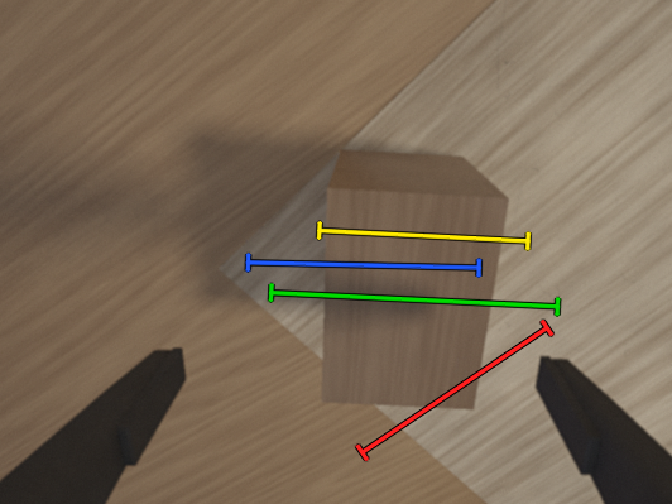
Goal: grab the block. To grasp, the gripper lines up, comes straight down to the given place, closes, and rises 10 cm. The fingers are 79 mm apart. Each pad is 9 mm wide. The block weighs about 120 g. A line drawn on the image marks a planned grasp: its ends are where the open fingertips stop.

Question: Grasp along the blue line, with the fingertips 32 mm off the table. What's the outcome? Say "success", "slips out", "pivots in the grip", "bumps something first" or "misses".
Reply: success
